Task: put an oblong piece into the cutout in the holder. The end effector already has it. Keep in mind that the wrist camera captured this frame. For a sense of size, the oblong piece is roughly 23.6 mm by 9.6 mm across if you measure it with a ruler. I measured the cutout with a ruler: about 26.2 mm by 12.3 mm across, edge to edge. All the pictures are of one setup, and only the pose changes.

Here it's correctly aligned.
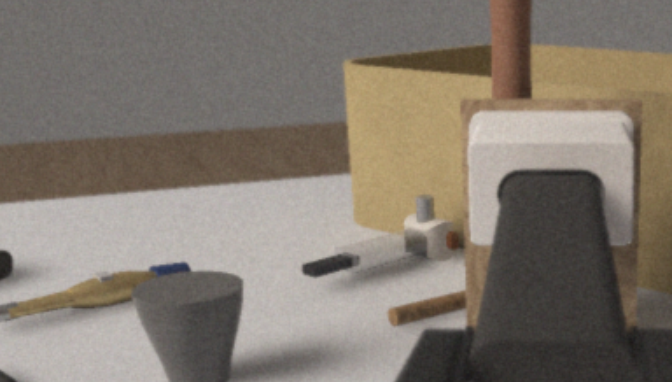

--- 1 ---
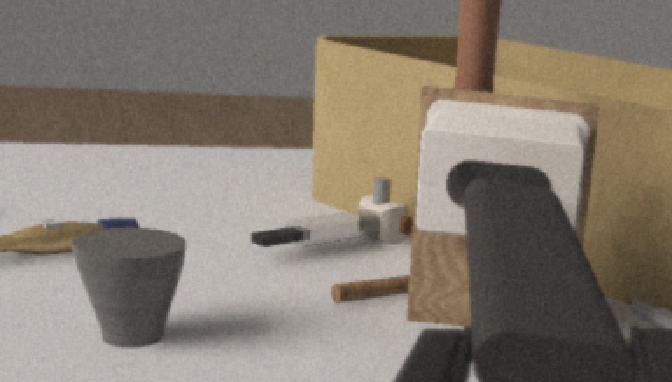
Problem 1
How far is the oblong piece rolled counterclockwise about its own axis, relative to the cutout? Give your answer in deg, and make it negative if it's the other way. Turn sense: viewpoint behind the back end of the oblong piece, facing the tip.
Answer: -5
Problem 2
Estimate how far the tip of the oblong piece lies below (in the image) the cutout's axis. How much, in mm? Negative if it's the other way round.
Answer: 2.3
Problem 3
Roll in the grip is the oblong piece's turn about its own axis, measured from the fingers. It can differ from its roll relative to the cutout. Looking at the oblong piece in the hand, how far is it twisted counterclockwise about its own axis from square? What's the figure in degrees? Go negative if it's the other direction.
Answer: -11
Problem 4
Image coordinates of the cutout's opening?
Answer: (499, 188)

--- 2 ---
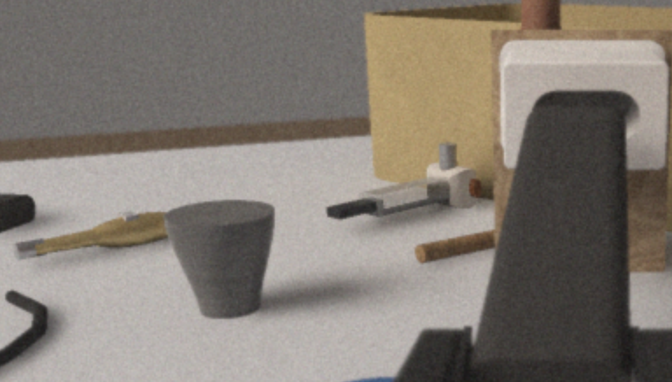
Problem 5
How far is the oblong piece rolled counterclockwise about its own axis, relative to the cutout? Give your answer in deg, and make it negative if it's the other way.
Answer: 0
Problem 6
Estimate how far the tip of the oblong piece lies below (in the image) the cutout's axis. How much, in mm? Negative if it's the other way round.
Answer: 1.2
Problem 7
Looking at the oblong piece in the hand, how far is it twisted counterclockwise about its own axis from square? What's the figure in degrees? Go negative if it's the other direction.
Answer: 0
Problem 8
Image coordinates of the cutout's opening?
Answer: (585, 116)

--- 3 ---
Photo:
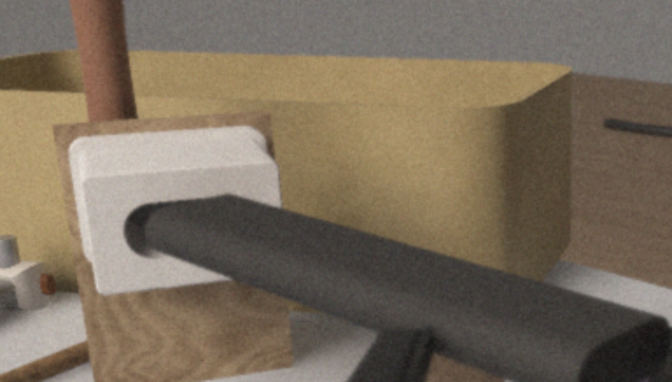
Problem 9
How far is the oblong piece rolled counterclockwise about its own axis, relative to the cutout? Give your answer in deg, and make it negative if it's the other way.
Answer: 0
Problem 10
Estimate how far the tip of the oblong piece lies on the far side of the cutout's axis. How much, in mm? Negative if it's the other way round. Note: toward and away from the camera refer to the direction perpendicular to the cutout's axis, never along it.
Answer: -1.8
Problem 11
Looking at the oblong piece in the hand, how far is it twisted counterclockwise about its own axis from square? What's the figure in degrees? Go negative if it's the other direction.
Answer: -1
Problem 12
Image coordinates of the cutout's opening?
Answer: (189, 227)

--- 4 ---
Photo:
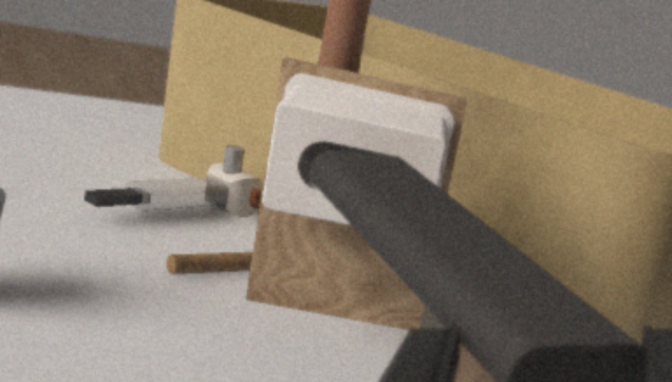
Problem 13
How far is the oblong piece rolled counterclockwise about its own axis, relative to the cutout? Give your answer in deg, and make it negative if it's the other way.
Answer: 4
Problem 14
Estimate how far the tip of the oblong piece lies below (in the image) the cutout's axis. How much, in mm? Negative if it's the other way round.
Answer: -1.5
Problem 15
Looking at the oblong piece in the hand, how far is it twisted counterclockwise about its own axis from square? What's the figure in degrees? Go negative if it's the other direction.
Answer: -11
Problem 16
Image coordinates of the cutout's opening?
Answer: (354, 173)

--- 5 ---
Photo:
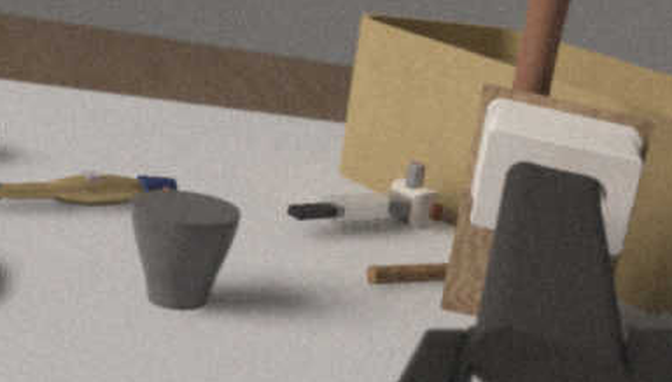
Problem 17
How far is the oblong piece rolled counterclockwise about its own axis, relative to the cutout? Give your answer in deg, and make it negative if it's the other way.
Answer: -6
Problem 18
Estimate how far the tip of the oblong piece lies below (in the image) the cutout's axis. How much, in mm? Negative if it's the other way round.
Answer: -3.4
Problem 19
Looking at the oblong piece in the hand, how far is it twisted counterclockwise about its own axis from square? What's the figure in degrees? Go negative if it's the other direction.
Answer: -19
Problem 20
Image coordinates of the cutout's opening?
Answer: (556, 193)

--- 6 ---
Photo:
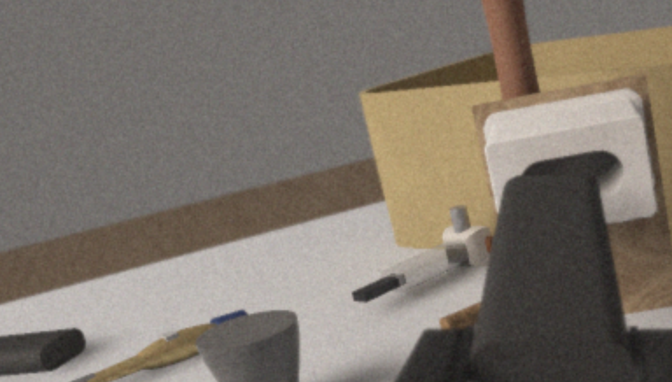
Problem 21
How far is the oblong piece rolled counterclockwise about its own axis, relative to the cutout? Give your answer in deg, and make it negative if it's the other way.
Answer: -11
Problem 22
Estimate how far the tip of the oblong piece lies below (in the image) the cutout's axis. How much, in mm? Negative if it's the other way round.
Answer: 1.8
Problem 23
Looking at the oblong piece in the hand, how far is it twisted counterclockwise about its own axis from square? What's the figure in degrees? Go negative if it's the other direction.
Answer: 0
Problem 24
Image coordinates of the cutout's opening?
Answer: (571, 179)

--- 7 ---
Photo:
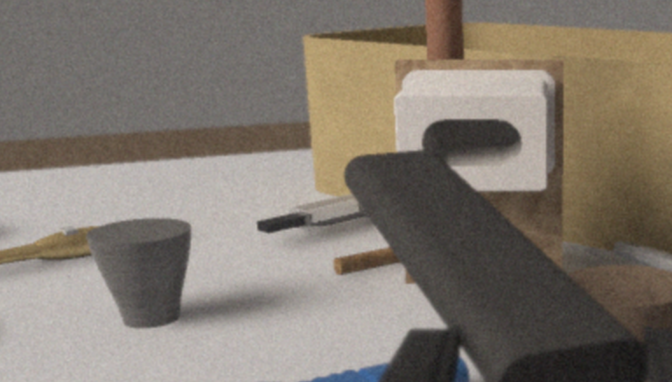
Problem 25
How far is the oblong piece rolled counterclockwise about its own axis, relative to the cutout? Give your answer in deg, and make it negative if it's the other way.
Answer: 0
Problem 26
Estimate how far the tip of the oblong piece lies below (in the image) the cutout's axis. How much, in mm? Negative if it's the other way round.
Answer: 0.9
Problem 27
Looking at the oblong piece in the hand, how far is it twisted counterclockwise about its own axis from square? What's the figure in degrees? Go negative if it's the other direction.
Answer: -1
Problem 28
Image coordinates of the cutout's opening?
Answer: (471, 143)
